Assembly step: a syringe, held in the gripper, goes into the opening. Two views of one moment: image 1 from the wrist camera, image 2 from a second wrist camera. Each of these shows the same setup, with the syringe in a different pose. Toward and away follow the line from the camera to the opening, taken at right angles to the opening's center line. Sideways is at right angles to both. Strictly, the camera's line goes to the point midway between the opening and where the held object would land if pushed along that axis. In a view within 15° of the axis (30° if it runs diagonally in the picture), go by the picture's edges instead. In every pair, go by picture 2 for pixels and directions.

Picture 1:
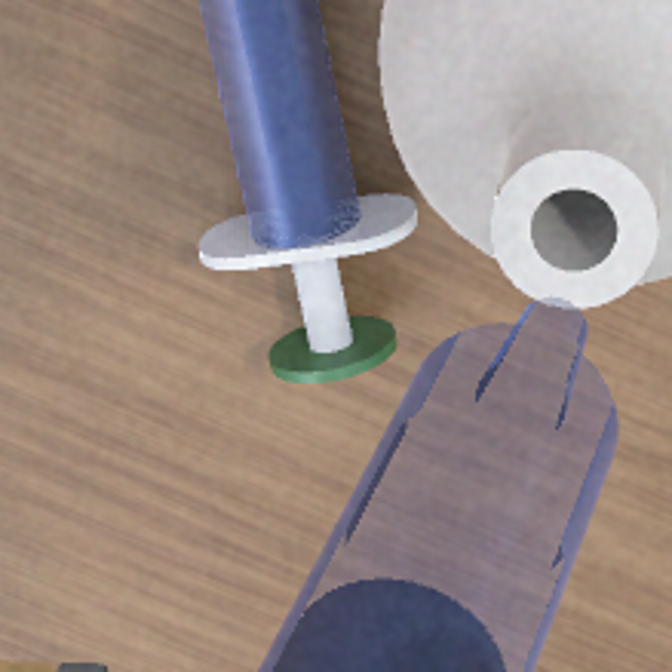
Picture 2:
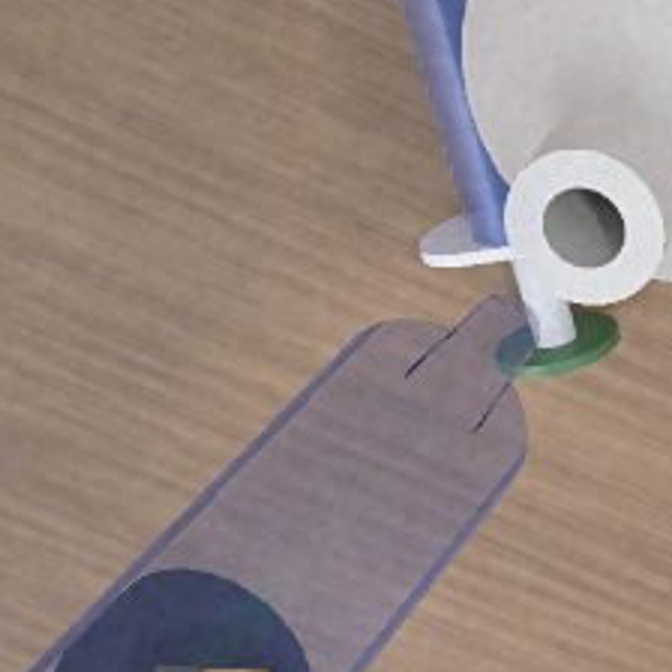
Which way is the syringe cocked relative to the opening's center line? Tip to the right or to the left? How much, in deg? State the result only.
5° right

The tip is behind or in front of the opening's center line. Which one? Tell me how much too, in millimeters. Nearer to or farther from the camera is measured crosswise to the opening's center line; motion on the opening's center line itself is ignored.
1.9 mm in front
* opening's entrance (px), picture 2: (584, 228)

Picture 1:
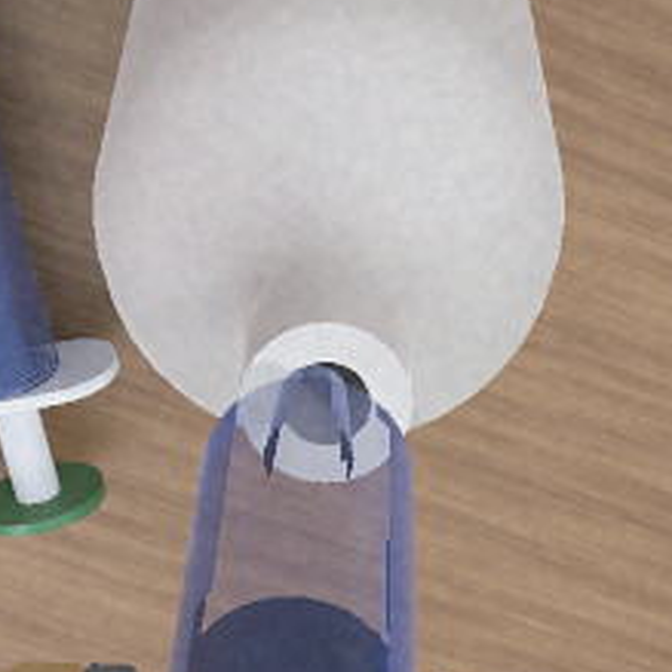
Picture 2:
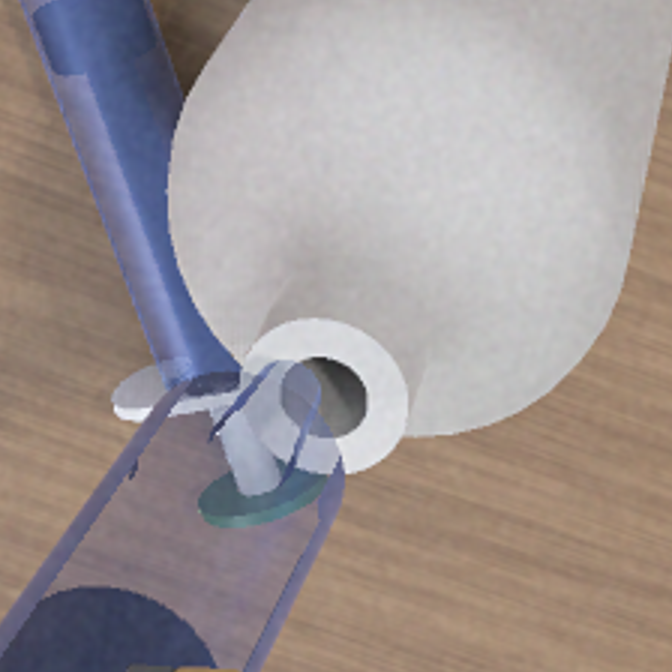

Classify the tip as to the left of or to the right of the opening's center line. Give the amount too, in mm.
2.4 mm left

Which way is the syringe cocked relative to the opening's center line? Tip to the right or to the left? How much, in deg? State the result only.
3° right

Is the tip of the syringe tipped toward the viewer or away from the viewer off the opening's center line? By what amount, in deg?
3° away

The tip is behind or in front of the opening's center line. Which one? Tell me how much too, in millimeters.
2.9 mm in front
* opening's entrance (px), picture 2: (324, 398)

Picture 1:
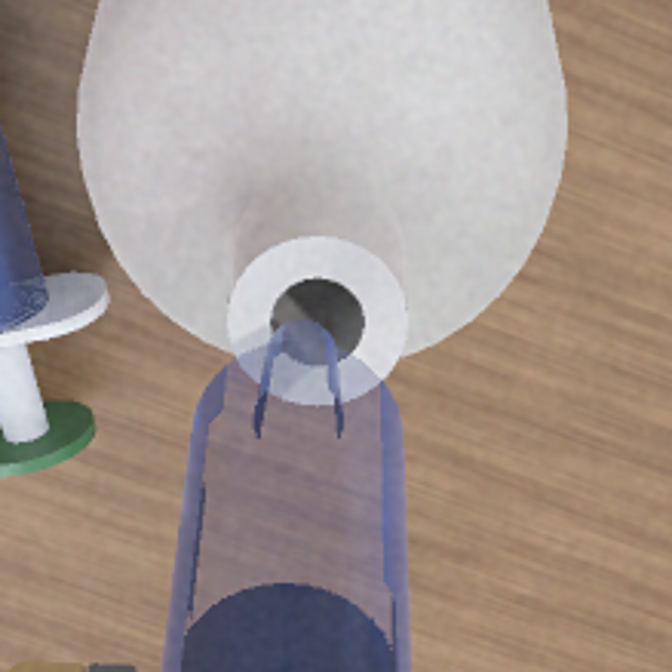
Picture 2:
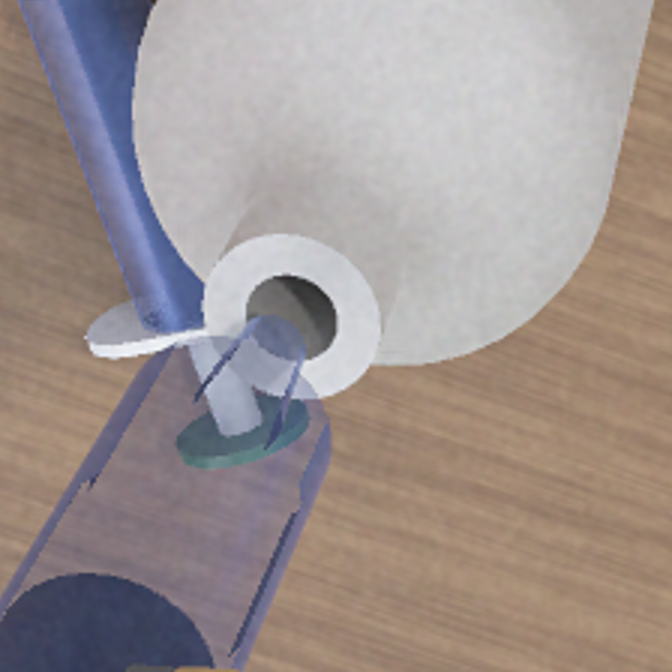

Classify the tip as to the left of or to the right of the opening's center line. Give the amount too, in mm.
0.4 mm left

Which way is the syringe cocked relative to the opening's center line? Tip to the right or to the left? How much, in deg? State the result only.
1° right

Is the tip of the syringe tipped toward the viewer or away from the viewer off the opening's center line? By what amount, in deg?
1° away

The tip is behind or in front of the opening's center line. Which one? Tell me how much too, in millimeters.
1.4 mm behind
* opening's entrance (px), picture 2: (291, 318)

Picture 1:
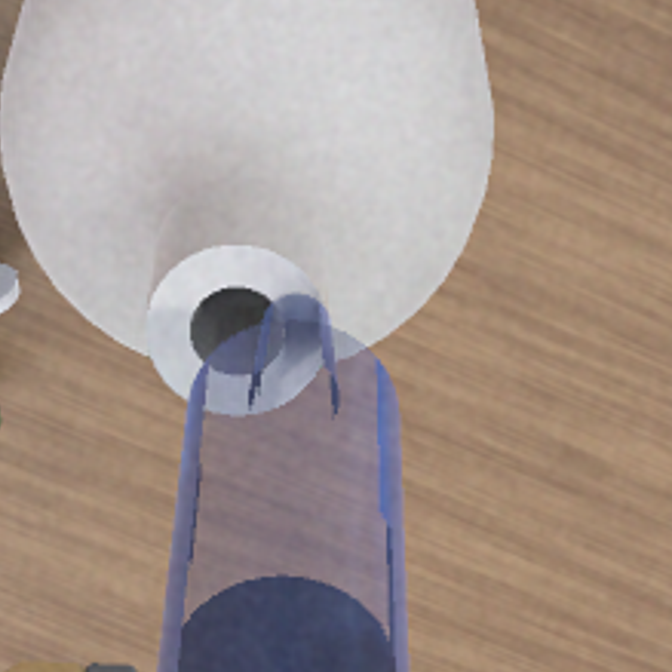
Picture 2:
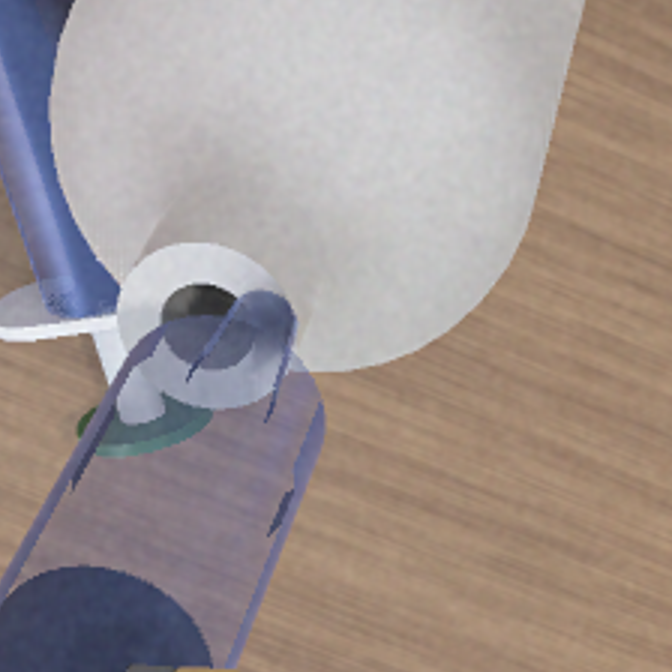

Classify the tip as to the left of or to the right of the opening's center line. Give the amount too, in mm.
3.2 mm right

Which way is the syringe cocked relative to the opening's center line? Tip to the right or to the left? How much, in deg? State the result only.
1° right

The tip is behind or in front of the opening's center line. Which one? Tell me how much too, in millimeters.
2.3 mm in front
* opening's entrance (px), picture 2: (207, 327)

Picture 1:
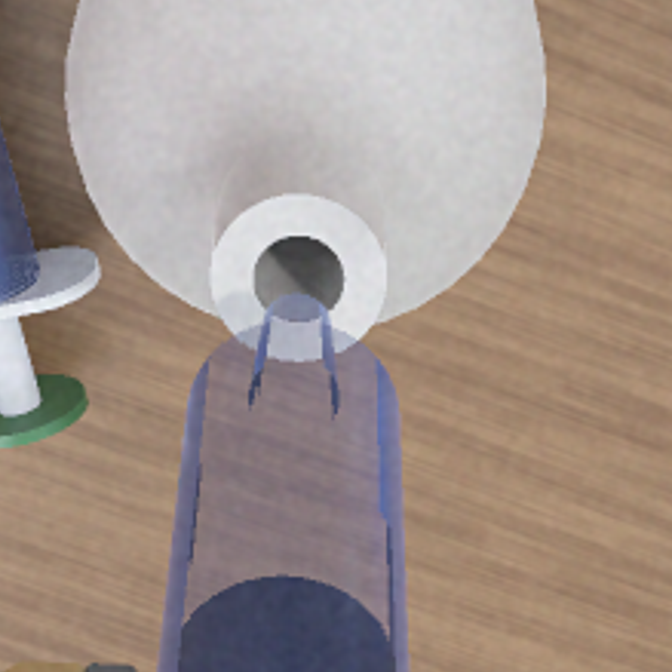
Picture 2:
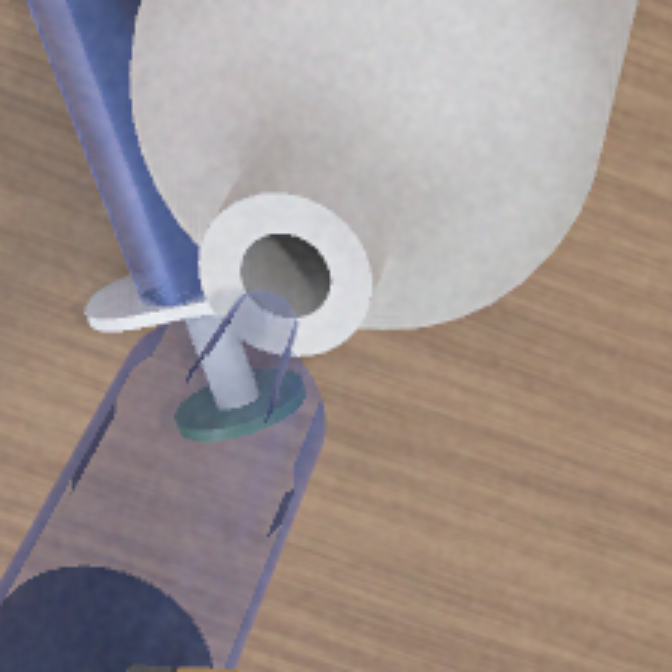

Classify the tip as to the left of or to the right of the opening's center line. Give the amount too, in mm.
0.0 mm

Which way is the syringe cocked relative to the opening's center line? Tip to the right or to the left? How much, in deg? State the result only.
0°

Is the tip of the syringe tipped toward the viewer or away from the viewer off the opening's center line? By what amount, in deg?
0°

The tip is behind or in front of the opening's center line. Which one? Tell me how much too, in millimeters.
0.0 mm
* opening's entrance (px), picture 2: (285, 276)
